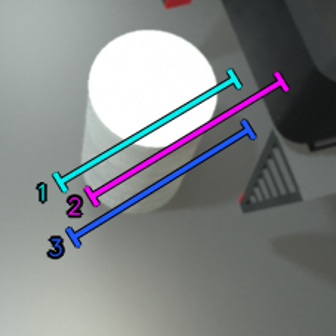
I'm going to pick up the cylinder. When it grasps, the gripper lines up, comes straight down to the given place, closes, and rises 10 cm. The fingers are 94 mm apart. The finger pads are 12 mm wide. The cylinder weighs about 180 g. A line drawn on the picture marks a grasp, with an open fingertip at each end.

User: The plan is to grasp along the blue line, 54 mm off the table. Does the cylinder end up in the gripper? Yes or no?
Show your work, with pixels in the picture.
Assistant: Open fingertips: [73, 237] and [248, 129]
Way in: clear.
The fingers overlap it by 41 mm from their tips.
They meet a corner or a slope.
That's too steep for friction to hold.
Answer: No
